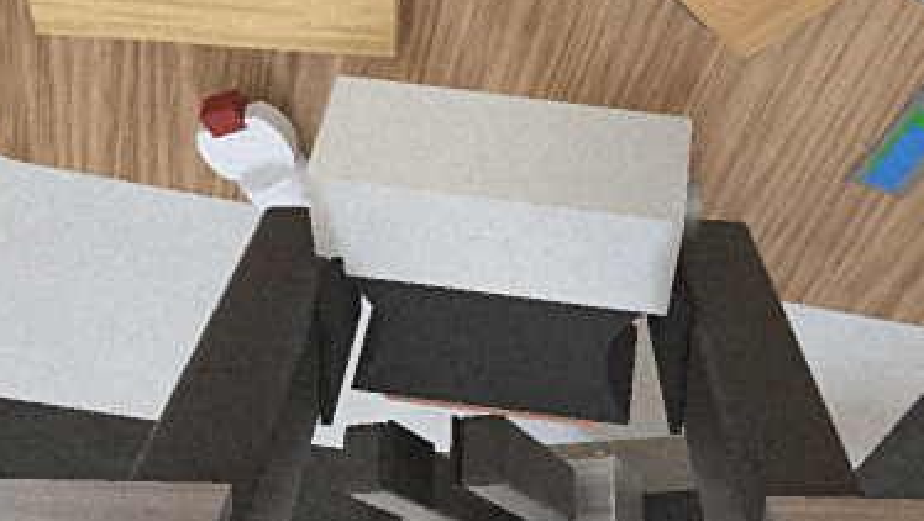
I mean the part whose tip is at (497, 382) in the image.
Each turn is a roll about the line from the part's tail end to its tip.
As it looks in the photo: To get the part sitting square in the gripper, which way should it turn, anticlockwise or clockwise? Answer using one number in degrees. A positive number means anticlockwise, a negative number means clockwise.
7
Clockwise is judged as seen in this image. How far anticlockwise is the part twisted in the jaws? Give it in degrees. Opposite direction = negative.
-7
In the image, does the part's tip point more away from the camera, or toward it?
Away
